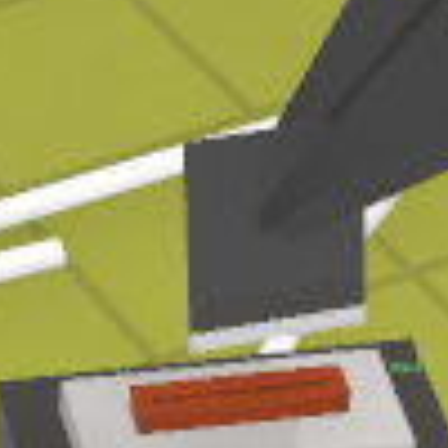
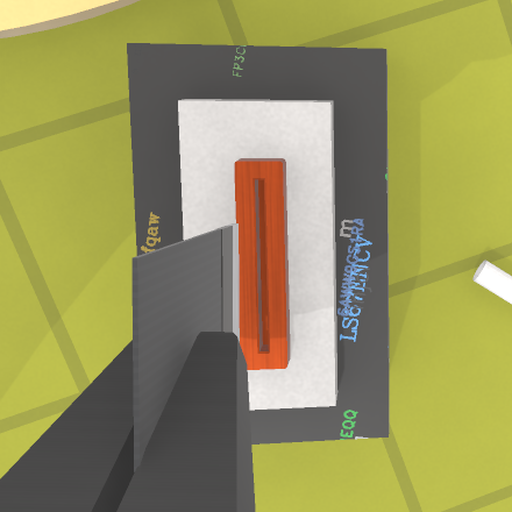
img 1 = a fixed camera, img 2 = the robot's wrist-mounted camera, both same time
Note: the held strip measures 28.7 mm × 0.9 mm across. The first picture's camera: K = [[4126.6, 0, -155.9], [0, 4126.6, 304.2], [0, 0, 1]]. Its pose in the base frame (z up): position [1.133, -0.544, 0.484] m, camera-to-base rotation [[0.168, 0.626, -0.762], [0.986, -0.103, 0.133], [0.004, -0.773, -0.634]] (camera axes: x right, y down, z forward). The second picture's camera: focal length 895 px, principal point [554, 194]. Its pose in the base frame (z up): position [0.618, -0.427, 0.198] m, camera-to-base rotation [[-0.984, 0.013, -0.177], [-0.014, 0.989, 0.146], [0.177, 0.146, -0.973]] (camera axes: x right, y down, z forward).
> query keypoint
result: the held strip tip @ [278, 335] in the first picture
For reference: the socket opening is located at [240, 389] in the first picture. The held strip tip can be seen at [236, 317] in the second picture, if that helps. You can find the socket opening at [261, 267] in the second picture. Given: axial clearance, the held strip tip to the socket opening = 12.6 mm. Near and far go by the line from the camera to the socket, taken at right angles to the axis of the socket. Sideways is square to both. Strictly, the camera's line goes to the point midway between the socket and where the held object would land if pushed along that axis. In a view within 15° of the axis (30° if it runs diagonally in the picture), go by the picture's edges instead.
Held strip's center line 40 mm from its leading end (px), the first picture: [275, 150]
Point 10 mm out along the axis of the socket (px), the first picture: [244, 342]
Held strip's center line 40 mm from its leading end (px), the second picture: [150, 384]
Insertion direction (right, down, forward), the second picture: [-0.18, -0.15, 0.97]
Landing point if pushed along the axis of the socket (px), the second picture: [248, 295]
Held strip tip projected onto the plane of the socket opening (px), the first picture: [272, 395]
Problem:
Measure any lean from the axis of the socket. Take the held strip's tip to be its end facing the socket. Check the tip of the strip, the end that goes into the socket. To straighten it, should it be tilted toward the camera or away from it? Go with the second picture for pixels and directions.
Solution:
Toward the camera
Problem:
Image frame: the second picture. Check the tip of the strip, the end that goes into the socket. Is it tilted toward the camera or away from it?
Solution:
Away from it
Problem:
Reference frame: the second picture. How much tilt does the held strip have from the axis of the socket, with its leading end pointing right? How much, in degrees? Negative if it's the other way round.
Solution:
6
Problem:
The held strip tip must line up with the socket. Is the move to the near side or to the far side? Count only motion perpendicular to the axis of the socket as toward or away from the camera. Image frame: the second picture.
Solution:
Near side
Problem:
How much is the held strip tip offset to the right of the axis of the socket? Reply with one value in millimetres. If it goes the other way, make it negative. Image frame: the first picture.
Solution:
5.3
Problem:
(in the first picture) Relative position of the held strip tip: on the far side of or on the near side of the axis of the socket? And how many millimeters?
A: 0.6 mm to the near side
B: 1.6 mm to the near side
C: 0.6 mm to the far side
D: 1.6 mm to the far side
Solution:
A
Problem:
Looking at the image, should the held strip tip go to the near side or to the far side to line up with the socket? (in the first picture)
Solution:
Far side
